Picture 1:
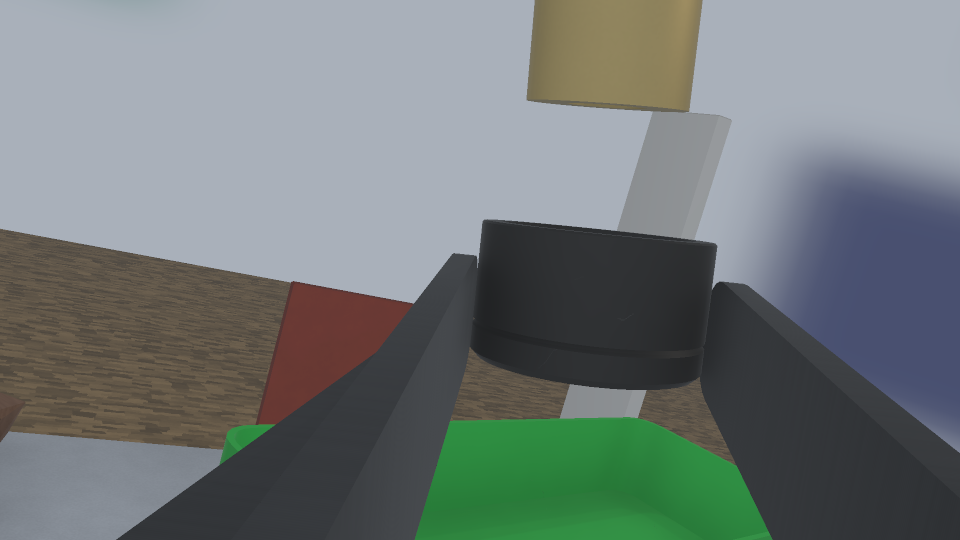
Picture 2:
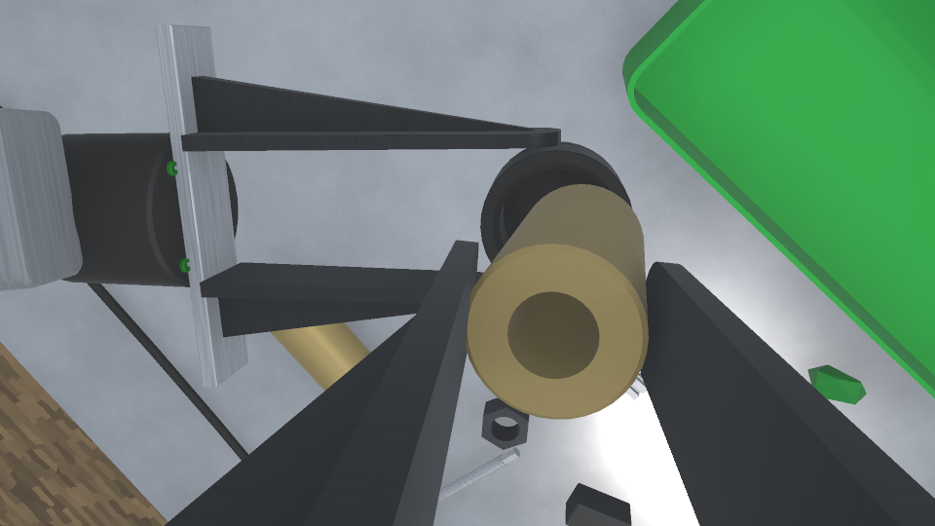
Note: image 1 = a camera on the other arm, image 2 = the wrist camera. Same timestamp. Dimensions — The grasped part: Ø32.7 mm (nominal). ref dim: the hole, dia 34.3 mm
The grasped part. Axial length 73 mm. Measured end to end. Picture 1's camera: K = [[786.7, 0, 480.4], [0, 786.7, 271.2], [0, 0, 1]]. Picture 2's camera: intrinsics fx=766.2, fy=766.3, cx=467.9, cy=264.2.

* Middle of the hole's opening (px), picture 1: [597, 230]
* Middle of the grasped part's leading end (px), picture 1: [606, 106]
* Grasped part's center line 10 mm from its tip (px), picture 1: [611, 55]
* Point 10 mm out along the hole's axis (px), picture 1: [603, 180]
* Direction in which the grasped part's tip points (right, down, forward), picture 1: [-0.07, 0.98, 0.18]
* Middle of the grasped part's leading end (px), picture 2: [581, 245]
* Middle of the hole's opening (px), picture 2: [556, 227]
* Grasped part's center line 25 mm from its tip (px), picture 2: [574, 268]
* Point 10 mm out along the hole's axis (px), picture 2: [556, 234]
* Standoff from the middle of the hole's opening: 25.2 mm
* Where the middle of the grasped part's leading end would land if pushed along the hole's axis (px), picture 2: [578, 225]
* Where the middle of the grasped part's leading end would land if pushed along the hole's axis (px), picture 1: [592, 229]
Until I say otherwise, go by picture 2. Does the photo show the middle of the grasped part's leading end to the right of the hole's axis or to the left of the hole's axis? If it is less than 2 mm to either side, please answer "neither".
Right
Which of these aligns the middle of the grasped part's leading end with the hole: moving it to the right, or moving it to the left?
Left
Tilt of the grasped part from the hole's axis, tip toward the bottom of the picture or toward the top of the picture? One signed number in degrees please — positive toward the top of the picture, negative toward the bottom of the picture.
-1
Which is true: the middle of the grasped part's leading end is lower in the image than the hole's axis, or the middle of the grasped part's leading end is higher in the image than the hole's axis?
Higher
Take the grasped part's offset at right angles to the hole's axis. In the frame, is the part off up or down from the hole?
up
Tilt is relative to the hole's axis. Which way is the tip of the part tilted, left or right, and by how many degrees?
Right, 6 degrees
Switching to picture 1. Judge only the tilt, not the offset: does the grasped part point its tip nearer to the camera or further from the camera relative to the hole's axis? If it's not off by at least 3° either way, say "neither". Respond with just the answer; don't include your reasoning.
Further
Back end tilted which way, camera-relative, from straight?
Toward the camera.
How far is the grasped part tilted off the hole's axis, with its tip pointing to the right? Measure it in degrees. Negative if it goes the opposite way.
+1
